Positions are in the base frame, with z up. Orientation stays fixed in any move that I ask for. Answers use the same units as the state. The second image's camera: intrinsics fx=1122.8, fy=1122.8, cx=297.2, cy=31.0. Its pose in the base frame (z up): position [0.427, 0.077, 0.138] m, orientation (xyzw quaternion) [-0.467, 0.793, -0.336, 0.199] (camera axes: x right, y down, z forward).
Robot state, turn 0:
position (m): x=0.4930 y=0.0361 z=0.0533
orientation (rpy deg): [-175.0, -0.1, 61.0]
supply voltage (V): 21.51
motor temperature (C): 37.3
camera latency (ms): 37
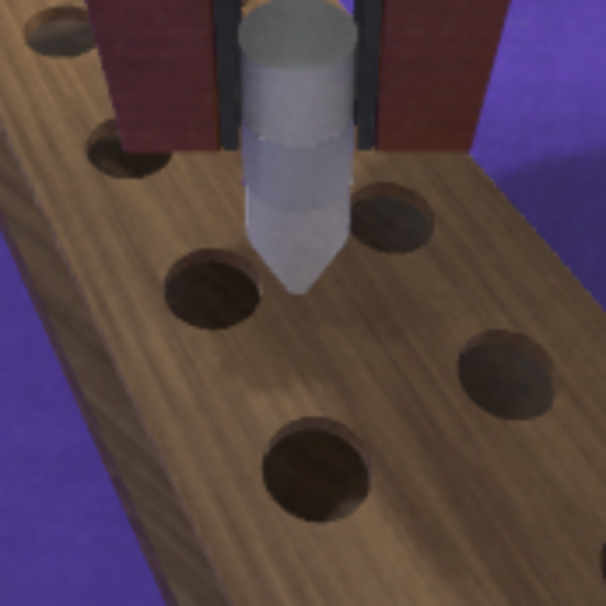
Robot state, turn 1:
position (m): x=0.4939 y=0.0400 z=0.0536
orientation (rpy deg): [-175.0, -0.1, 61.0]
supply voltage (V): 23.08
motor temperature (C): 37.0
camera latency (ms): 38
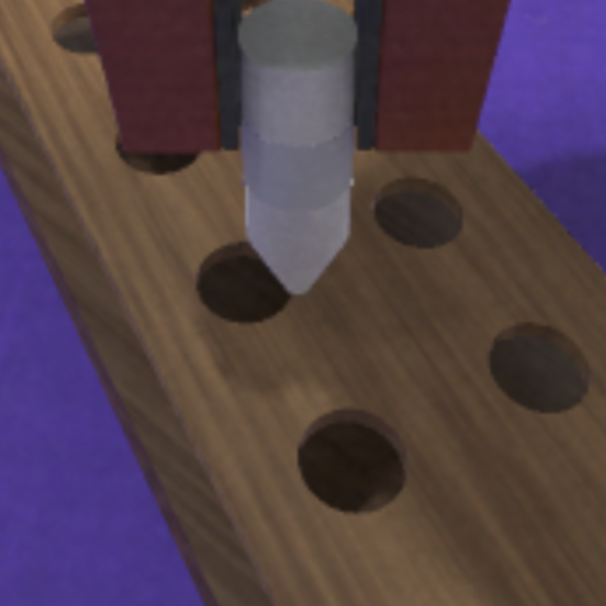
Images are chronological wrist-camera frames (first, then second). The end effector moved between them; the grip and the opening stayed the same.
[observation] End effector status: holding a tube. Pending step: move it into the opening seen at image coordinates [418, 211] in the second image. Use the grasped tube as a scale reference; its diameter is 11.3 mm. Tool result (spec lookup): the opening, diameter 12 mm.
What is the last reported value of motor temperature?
37.0 C

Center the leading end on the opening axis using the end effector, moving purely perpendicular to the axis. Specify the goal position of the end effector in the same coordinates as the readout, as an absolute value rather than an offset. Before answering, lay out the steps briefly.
Now at x=0.4939 y=0.0400 z=0.0536
Move by x=0.0072 y=-0.0227 z=-0.0022
x: 0.4939 + 0.0072 = 0.5011
y: 0.0400 - 0.0227 = 0.0173
z: 0.0536 - 0.0022 = 0.0514
Answer: x=0.5011 y=0.0173 z=0.0514
